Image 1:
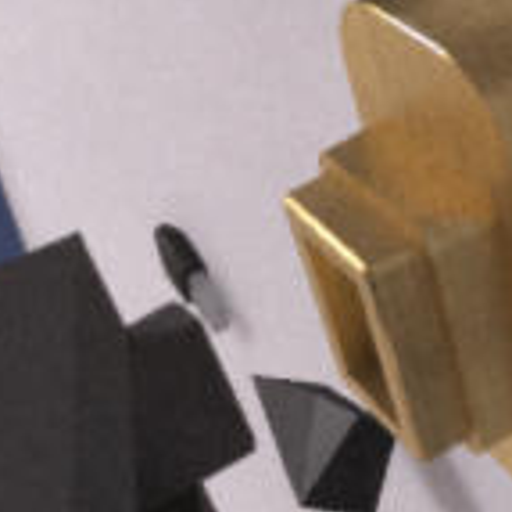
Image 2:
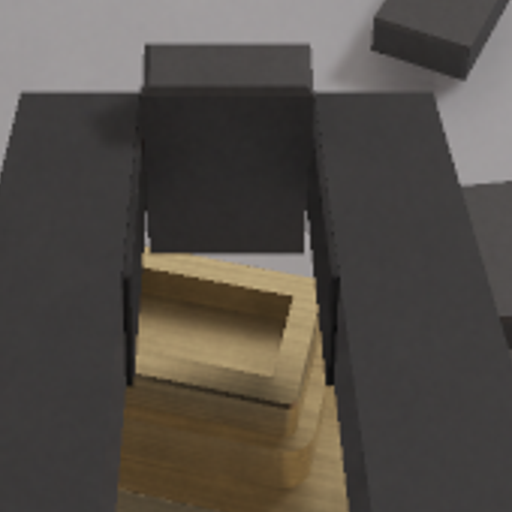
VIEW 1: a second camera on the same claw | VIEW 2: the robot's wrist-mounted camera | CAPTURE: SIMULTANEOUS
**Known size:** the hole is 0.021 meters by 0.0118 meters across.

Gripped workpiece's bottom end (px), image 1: [219, 372]
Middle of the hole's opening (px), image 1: [352, 332]
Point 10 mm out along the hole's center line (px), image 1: [272, 378]
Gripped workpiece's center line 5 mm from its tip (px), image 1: [179, 395]
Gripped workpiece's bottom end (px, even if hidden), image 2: [225, 232]
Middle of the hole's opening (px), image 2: [195, 318]
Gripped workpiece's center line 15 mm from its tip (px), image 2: [227, 137]
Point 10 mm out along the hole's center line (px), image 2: [194, 263]
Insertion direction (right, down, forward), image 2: [0.00, 0.71, 0.71]
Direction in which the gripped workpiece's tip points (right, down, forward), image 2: [0.00, 0.71, 0.71]
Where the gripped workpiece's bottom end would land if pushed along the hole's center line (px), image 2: [225, 314]
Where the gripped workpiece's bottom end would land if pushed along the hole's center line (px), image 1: [339, 304]
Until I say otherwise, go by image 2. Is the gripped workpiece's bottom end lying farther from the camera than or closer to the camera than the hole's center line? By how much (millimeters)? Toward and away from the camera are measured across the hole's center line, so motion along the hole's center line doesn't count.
0 mm
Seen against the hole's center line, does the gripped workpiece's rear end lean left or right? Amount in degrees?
0°
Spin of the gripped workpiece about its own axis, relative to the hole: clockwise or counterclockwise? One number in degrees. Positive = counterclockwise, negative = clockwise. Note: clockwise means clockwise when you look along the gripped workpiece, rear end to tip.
14
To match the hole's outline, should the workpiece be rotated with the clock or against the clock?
with
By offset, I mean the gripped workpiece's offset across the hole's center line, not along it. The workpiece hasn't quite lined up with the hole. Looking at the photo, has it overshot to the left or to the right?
It has overshot to the right.
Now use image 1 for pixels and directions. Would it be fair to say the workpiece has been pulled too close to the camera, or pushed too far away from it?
pulled
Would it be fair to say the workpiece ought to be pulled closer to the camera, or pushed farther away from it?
pushed
